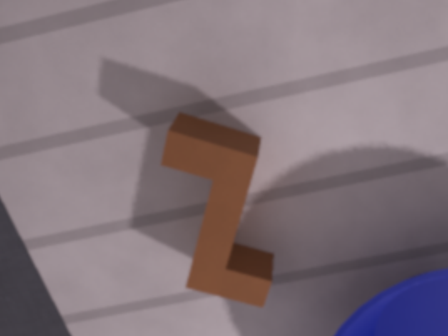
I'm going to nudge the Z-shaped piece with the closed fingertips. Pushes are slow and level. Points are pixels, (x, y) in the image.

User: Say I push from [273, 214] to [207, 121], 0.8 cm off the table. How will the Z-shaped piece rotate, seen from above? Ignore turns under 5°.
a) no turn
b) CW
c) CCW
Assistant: c
